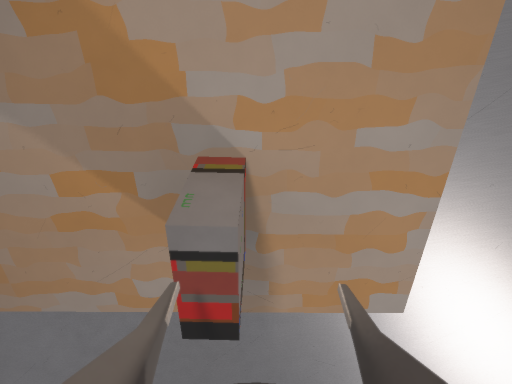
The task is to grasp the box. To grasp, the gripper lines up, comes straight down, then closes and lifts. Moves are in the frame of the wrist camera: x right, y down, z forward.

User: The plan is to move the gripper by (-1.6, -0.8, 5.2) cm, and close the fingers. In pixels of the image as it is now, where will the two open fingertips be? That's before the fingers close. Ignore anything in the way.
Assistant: (174, 246) and (289, 247)

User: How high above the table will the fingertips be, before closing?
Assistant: 5.7 cm

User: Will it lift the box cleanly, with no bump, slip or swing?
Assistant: Yes
